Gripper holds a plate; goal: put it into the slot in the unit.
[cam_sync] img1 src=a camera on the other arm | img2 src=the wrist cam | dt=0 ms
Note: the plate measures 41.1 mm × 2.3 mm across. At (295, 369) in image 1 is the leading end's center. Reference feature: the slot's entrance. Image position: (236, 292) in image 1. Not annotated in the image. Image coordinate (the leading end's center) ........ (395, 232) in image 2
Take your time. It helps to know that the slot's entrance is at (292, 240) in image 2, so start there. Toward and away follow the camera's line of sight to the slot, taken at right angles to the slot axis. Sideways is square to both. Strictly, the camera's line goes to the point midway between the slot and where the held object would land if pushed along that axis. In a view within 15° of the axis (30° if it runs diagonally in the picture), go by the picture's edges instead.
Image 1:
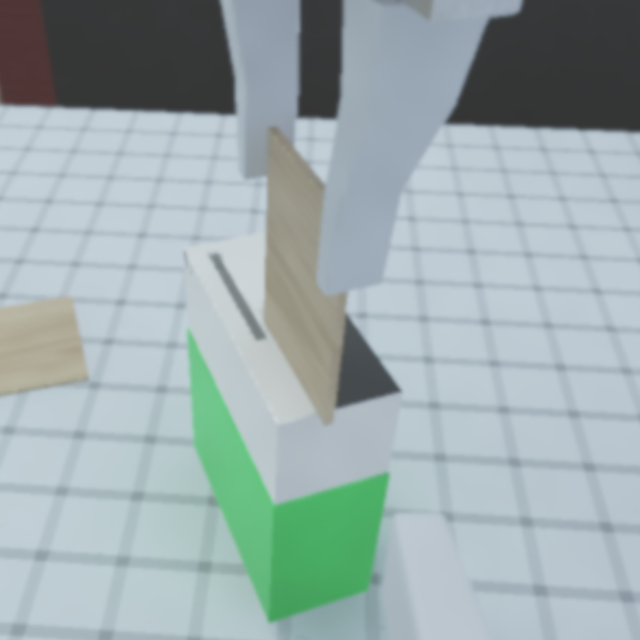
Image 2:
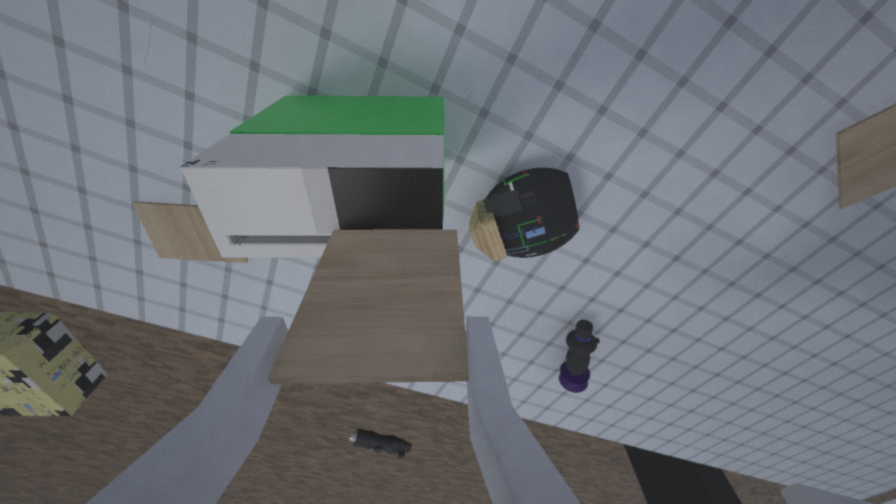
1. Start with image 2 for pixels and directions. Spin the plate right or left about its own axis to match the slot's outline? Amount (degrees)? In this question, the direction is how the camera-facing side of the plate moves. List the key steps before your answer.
Across its leading end, its midline runs from (333, 232) to (457, 232)
Matched to the slot, that would run from (333, 232) to (457, 232)
So it's rolled about 0°
Answer: 0°

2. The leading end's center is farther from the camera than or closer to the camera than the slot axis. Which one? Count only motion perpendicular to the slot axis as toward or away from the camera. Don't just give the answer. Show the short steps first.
Image 2: leading end at (395, 232), slot at (292, 240)
Image 1: leading end at (295, 369), slot at (236, 292)
Let g be the gap along the axis, d the offset away from image 2's camera, and s the offset to the right in image 2
s ≈ 30.0 mm
In image 2 it looks -18.4 mm out along the axis: 0.64 g + 0.75 d - 0.14 s = -18.4
In image 1 it looks 15.0 mm across the axis (right is positive): -0.99 d - 0.14 s = 15.0
Solving: g = 0.5 mm, d = -19.4 mm
Answer: closer

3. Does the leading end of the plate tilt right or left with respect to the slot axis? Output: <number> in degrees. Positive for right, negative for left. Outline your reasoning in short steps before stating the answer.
Leading end at (395, 232)
50 mm back along its center line: (373, 354)
If it were straight, that would be at (371, 354)
The difference has a component of 2.0 px right
At about 4.47 px/mm, that's 2.0 / 4.47 = 0.4 mm
Its tail end leans asin(0.4 / 50) = 0° that way
Answer: 0

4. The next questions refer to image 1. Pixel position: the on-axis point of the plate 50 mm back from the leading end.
(307, 197)

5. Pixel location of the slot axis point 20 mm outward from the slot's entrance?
(235, 233)

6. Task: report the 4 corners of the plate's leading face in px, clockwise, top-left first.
(263, 321), (270, 319), (333, 424), (324, 426)

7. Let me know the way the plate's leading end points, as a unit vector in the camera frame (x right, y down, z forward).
[-0.01, 0.72, 0.69]

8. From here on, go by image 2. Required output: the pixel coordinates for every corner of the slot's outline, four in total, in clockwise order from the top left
(228, 236), (353, 236), (354, 244), (231, 244)

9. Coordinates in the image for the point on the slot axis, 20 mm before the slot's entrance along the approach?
(268, 278)

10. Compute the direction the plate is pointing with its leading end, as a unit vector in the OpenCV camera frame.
[-0.02, -0.60, 0.80]

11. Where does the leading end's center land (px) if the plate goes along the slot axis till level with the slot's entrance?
(395, 231)

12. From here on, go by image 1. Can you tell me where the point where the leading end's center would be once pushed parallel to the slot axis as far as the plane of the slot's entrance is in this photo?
(295, 370)

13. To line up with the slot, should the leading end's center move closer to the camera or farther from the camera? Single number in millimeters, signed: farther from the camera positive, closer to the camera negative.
+31.7
